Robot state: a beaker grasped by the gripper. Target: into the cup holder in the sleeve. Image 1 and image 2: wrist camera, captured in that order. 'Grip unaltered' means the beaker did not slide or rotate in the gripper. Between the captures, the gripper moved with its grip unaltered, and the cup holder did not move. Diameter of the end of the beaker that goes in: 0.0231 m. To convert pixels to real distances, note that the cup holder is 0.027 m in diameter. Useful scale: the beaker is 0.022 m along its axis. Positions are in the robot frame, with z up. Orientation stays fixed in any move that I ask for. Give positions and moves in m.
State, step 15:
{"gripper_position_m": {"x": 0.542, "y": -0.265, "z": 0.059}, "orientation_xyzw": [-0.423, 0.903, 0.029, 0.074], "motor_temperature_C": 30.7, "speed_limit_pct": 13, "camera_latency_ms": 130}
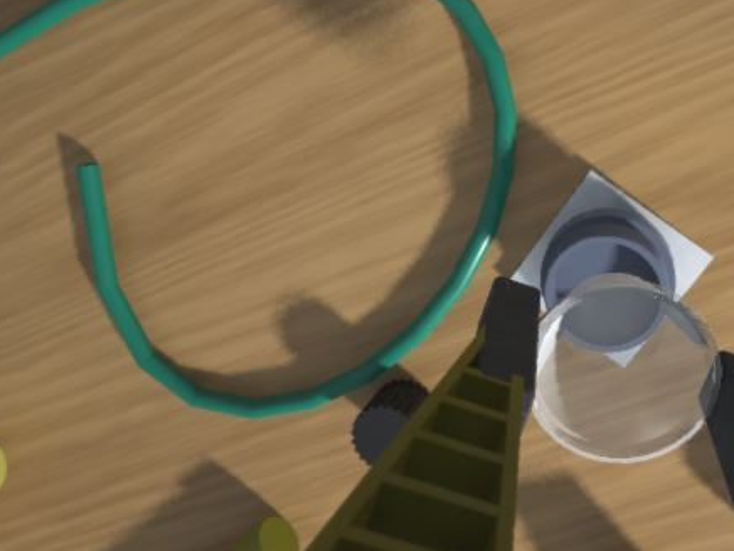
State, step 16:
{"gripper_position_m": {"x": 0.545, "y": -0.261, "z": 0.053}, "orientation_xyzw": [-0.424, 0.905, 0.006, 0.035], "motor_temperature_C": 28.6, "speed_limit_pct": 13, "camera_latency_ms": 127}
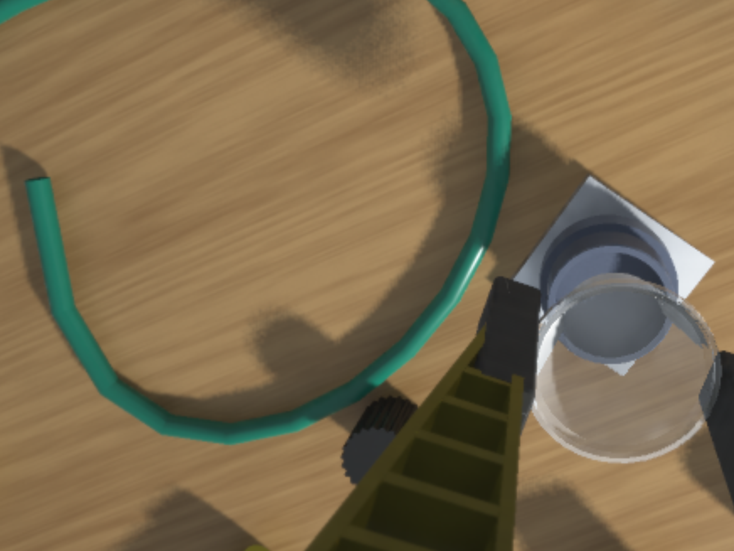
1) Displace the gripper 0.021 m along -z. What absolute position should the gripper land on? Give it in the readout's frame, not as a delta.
{"x": 0.545, "y": -0.261, "z": 0.032}
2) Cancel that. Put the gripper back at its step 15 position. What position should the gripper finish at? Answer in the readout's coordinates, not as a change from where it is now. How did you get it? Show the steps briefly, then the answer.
Now at {"x": 0.545, "y": -0.261, "z": 0.053}
Move by {"x": -0.003, "y": -0.004, "z": 0.006}
x: 0.545 - 0.003 = 0.542
y: -0.261 - 0.004 = -0.265
z: 0.053 + 0.006 = 0.059
Answer: {"x": 0.542, "y": -0.265, "z": 0.059}
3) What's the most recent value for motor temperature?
28.6 C
